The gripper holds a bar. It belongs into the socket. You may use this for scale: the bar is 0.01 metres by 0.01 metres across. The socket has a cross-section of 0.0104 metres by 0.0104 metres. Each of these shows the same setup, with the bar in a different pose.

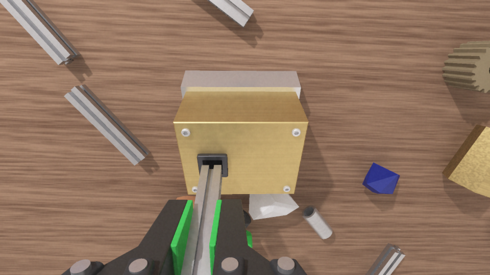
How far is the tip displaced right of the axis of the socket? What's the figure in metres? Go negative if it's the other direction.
0.0000

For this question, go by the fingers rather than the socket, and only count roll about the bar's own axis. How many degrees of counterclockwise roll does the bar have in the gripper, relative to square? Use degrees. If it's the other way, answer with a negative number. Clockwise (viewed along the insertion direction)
0

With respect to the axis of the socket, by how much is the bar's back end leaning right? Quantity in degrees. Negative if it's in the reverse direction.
0
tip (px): x=212, y=172
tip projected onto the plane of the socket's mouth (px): x=212, y=167
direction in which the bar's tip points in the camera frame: [-0.02, -0.60, 0.80]

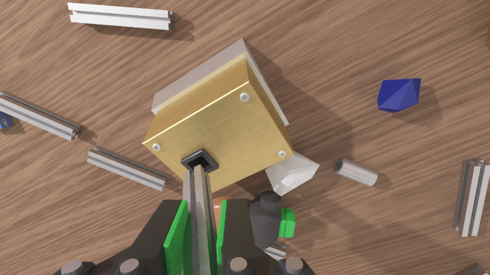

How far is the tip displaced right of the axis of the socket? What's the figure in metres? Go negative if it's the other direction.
-0.0010

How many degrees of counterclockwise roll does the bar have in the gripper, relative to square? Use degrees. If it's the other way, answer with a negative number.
24

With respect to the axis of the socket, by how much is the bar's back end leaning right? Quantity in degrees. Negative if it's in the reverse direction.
9
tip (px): x=196, y=174
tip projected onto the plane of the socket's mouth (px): x=198, y=163
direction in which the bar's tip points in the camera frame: [-0.22, -0.55, 0.80]

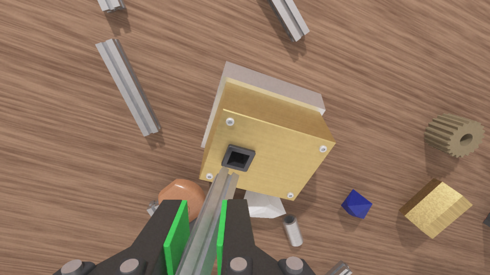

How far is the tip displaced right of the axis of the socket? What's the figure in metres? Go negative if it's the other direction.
-0.0058

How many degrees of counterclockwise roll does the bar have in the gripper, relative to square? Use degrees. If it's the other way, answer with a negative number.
-32

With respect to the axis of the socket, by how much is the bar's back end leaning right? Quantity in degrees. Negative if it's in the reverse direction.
-11
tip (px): x=226, y=176
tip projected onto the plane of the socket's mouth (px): x=227, y=162
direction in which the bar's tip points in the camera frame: [0.16, -0.51, 0.85]

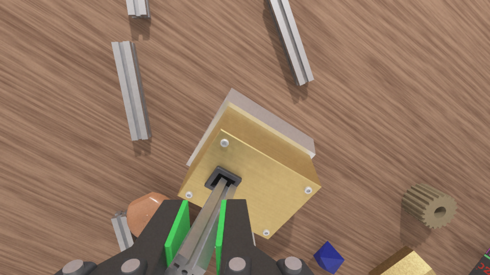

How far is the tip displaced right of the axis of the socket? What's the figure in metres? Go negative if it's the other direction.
0.0016

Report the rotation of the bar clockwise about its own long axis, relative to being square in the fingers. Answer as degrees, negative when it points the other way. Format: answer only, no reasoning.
33

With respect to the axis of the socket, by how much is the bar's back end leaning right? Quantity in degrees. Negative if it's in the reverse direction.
-7
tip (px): x=224, y=189
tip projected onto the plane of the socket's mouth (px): x=224, y=186
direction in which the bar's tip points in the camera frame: [0.12, -0.24, 0.96]

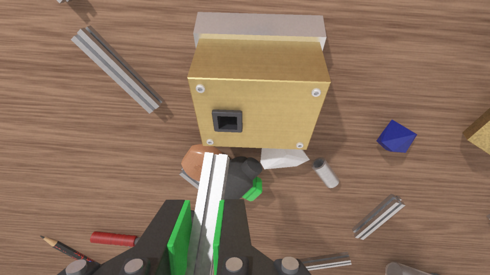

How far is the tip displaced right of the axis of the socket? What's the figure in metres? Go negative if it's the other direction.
-0.0027

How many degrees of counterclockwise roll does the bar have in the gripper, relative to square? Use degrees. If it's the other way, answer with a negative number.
3

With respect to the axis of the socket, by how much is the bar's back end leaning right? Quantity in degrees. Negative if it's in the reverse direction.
-1
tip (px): x=217, y=155
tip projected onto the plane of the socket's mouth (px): x=223, y=116
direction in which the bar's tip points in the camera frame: [0.13, -0.96, 0.25]

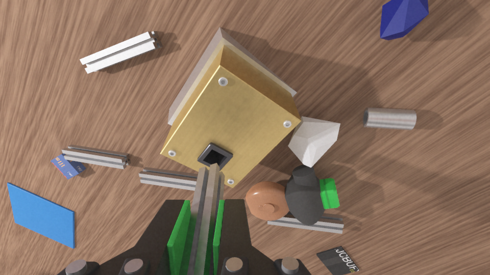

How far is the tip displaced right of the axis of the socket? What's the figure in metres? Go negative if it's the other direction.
-0.0005

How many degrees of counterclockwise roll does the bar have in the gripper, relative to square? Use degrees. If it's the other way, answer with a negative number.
22

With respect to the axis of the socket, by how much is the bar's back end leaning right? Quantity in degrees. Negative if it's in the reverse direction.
0
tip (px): x=212, y=172
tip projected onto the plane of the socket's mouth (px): x=214, y=153
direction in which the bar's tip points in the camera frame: [-0.02, -0.60, 0.80]

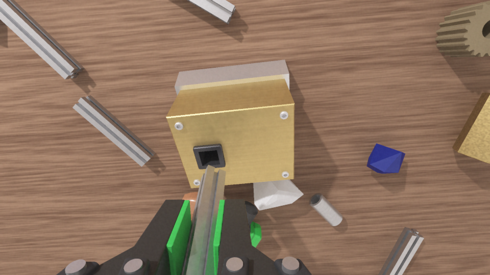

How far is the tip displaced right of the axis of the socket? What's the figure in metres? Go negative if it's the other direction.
0.0035

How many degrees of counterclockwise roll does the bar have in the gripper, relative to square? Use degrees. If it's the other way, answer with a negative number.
-26

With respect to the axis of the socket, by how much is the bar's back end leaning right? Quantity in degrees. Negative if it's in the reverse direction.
-1
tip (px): x=213, y=174
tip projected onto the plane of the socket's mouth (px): x=215, y=161
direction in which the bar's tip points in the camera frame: [-0.01, -0.55, 0.84]
